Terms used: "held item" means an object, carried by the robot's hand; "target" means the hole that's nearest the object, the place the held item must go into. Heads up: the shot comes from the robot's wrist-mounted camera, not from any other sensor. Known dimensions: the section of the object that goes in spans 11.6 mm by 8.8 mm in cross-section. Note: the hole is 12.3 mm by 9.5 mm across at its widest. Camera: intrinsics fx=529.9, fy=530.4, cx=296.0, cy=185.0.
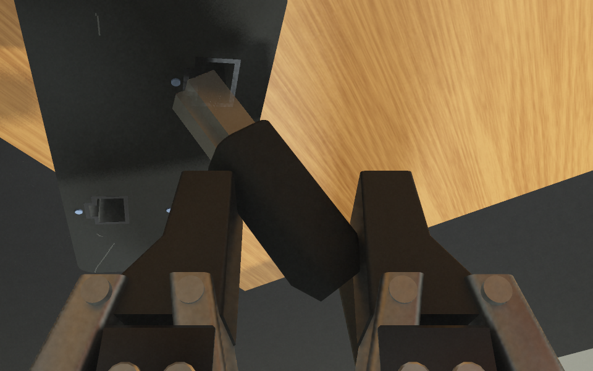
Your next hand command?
Swing the object's back end 29.7° to the left and 16.4° toward the viewer, pivoting on its tip. Roll it 3.7° anticlockwise, as seen from its back end. Shift the object 4 mm to the right and 3 mm away from the viewer. Then push it straight in.
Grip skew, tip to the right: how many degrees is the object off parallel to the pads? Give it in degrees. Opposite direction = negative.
-37.0
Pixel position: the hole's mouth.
(215, 83)
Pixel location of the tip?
(195, 91)
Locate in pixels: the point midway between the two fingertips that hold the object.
(296, 199)
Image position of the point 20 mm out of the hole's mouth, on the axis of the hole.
(222, 153)
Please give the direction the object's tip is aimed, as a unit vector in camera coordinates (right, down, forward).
[-0.60, -0.78, 0.19]
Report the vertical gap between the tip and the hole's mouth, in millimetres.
6
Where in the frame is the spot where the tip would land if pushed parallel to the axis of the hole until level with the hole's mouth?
(194, 73)
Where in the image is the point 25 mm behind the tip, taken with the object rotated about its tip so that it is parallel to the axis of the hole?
(202, 188)
